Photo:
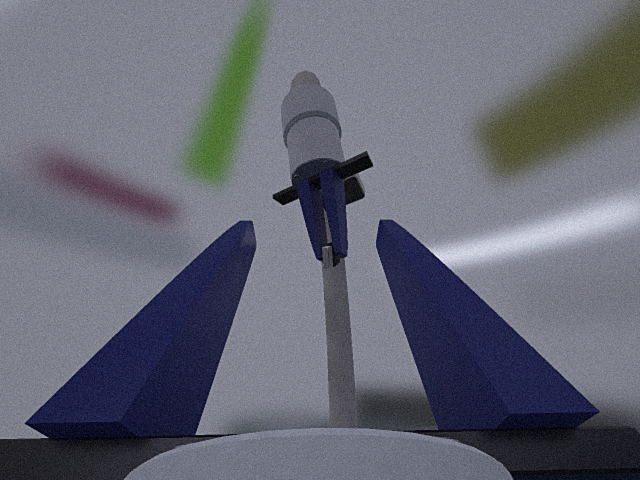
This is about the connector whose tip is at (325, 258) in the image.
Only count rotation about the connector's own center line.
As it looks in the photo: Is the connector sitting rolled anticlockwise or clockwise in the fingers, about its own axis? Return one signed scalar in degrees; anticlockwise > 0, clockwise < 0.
-16
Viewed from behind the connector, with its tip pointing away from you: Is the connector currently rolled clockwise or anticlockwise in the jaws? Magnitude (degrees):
anticlockwise, 16 deg
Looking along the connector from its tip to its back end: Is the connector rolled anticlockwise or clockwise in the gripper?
clockwise
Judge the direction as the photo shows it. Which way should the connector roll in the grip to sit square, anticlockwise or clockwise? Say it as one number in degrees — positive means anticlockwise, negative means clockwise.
16
